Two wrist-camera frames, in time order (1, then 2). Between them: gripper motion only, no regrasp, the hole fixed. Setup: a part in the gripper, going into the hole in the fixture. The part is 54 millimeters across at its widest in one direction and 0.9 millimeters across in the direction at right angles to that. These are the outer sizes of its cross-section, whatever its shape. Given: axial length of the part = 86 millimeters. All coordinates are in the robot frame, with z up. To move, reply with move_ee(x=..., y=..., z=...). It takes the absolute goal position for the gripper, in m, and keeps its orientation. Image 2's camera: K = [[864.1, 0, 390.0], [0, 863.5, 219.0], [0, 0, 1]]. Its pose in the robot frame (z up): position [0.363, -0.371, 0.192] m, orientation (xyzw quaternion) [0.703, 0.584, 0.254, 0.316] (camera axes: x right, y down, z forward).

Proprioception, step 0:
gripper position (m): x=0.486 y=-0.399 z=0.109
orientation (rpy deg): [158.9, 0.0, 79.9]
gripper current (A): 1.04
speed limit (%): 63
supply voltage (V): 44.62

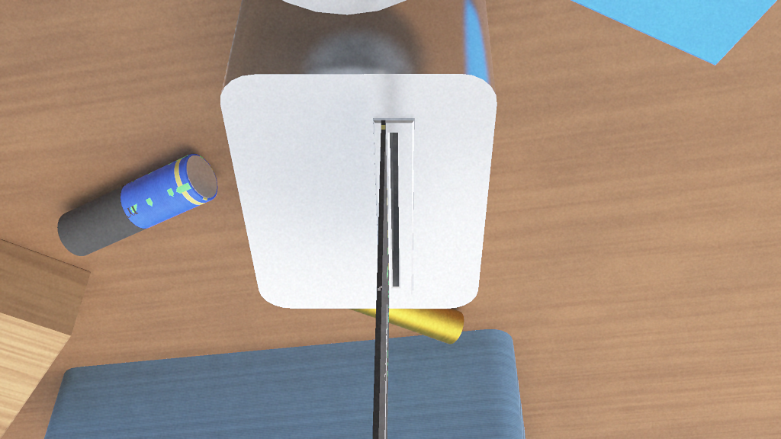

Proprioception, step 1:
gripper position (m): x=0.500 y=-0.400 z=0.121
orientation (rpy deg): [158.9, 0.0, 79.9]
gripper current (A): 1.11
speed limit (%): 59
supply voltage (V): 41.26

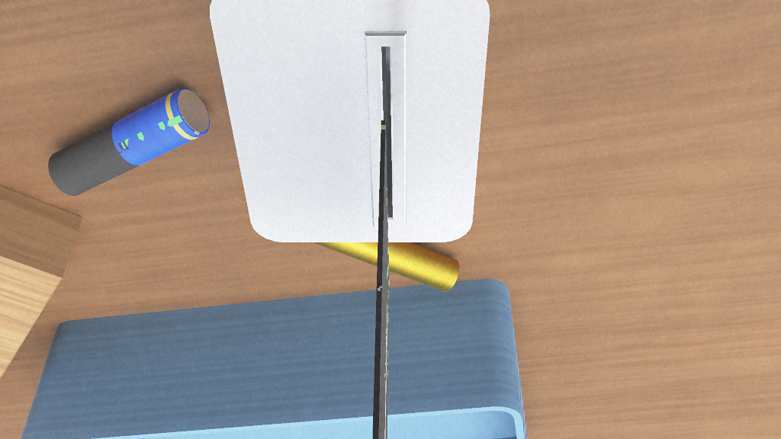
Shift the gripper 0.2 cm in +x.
move_ee(x=0.502, y=-0.400, z=0.121)
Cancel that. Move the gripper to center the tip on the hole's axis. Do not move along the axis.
move_ee(x=0.500, y=-0.400, z=0.121)
